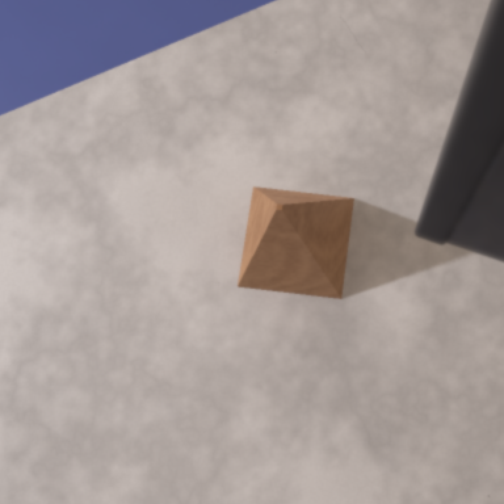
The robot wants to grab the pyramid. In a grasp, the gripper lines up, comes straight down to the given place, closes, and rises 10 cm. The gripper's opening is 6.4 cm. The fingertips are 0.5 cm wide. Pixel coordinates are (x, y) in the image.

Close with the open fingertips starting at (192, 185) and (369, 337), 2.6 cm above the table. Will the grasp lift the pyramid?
No
